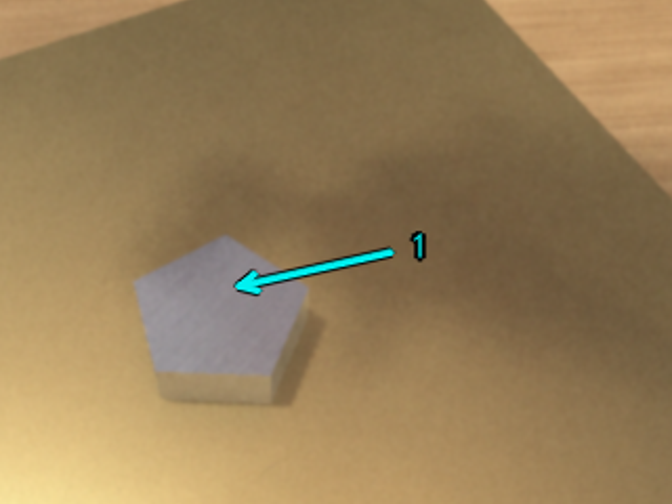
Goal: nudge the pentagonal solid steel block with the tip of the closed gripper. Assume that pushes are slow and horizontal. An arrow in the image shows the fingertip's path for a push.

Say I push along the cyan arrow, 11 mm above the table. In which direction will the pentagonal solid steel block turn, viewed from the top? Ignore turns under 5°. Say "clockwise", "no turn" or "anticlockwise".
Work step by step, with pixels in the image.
The push goes from (390, 252) to (239, 286).
In the image, it goes mostly left.
The center of mass is at (220, 323). Projected to the push's height, it's at (219, 318).
The push's line passes above the center of mass.
Pushing left, above the center of mass, turns it counterclockwise.
Answer: anticlockwise
